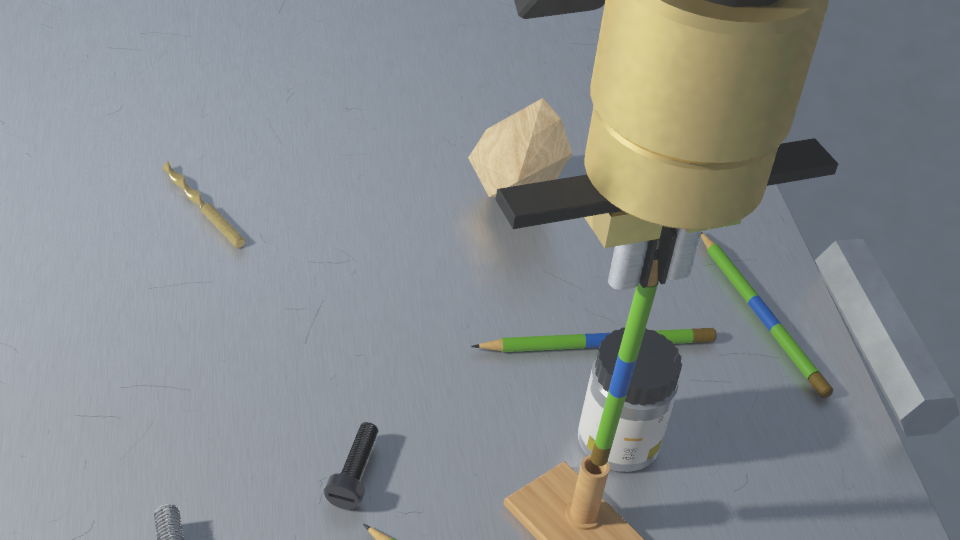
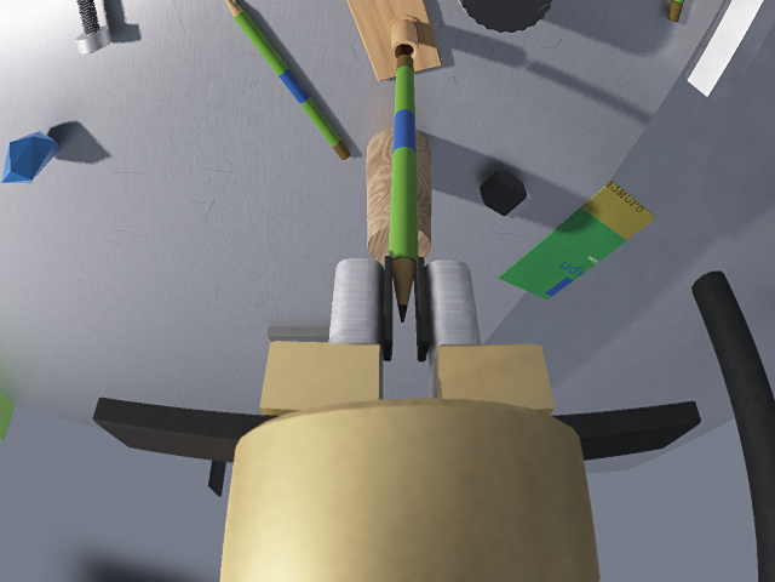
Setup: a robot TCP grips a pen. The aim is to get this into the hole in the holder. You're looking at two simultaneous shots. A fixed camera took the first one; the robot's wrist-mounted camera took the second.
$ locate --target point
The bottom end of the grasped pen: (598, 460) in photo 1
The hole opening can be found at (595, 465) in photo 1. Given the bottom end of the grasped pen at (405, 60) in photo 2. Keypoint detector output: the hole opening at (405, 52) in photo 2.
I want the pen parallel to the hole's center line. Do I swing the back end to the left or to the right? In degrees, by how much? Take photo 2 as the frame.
1.2 deg right

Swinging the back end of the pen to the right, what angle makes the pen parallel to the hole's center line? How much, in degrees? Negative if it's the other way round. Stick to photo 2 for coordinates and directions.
1.2

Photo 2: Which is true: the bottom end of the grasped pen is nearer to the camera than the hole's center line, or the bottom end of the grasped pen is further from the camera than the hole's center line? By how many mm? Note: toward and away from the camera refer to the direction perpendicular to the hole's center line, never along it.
1.7 mm further

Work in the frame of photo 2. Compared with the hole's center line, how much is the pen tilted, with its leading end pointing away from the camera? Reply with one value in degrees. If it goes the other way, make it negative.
-2.7

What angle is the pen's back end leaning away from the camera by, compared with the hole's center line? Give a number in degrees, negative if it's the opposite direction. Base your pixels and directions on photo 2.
2.7
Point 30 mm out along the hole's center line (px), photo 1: (605, 424)
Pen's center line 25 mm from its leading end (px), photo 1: (607, 427)
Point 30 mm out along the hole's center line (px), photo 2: (406, 77)
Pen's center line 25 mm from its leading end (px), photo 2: (405, 84)
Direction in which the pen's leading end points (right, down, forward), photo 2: [0.03, -0.83, 0.56]
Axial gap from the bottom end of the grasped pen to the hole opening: 6.6 mm
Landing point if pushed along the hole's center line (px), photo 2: (404, 55)
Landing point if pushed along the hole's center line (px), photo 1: (596, 468)
